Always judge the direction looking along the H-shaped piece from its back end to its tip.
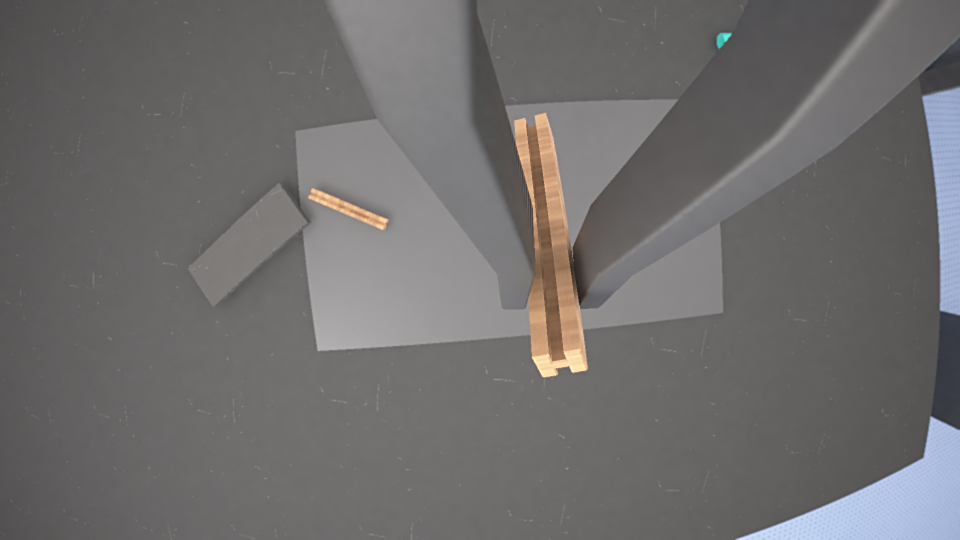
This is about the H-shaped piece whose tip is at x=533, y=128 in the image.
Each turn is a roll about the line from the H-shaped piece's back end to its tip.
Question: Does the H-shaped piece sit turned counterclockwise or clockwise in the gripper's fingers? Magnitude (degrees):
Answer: 19° counterclockwise
